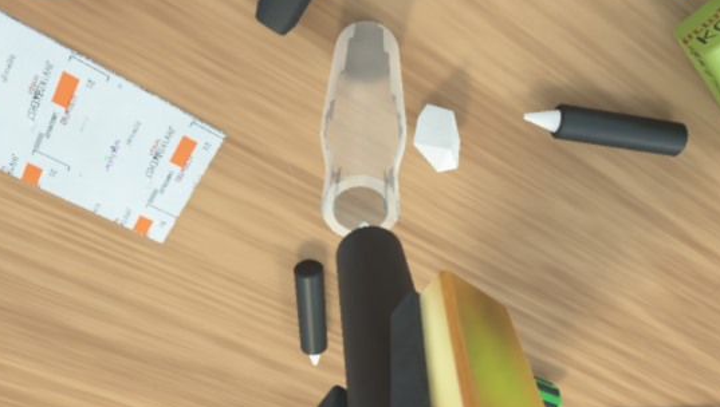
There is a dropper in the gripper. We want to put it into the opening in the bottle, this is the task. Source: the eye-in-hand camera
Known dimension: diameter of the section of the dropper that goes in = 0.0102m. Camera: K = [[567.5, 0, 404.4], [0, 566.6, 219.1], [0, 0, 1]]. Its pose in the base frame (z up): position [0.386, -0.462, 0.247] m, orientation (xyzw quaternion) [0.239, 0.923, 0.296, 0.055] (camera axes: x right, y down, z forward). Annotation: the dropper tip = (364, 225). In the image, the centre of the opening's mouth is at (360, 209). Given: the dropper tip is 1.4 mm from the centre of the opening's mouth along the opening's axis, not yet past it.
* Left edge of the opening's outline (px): (332, 208)
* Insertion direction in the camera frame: [-0.04, -0.57, 0.82]
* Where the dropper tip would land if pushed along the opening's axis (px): (364, 222)
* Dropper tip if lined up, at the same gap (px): (360, 212)
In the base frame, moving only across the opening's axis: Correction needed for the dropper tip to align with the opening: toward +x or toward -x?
-x
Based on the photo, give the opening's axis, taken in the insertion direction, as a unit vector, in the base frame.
[0.00, 0.00, -1.00]
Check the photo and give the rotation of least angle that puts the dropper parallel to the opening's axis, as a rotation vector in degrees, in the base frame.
[-5, 10, 0]
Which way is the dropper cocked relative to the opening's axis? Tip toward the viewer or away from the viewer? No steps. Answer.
Away
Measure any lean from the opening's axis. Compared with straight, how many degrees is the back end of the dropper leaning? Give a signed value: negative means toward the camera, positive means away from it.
-9°
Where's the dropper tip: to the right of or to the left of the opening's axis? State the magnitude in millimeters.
1 mm right
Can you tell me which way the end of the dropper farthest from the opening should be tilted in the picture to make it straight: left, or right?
Left
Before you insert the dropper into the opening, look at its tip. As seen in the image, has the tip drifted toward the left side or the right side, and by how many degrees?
The left side, 6 degrees
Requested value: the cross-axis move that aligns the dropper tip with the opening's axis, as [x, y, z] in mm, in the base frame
[-1.3, -4.0, 0.0]
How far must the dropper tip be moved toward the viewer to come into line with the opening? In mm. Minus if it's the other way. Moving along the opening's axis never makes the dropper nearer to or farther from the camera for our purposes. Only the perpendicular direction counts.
+4
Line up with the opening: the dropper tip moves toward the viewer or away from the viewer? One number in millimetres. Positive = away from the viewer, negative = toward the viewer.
-4
